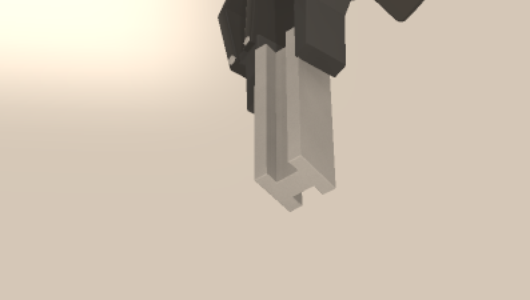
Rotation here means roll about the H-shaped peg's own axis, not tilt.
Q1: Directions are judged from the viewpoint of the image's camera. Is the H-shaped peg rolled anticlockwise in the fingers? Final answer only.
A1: no
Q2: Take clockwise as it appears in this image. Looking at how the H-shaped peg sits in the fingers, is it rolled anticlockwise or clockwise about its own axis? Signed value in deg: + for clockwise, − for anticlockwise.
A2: 19
